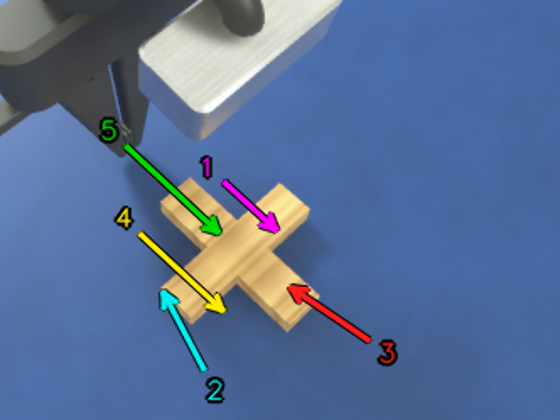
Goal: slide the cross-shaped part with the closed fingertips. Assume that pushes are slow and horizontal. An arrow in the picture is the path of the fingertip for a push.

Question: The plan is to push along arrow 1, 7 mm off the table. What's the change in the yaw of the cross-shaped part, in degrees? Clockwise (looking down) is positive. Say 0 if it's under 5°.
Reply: 22
